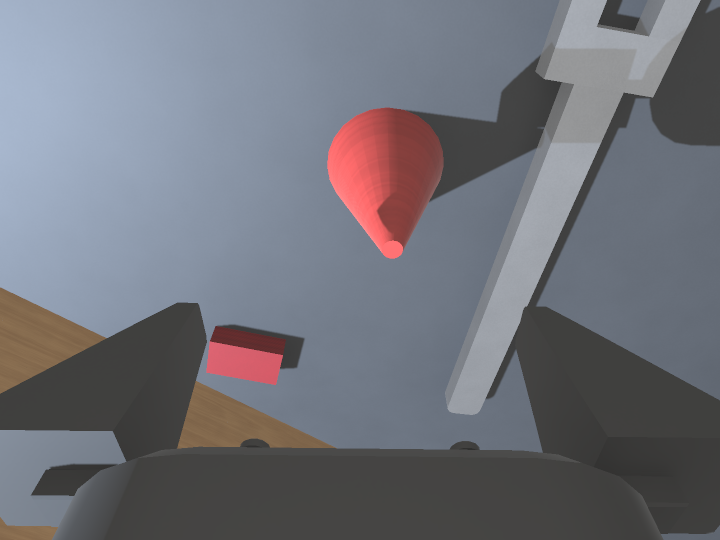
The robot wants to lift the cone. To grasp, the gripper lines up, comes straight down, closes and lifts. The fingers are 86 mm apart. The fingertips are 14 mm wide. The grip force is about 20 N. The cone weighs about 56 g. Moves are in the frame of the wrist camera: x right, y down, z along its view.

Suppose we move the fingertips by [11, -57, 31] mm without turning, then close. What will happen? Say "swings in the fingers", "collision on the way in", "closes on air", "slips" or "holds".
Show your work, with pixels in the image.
Open fingertips: [264, 141] and [521, 143]
Their height above the table: 54 mm
Way in: clear.
Between the pads: nothing. They close 15 mm to the side of it.
Answer: closes on air
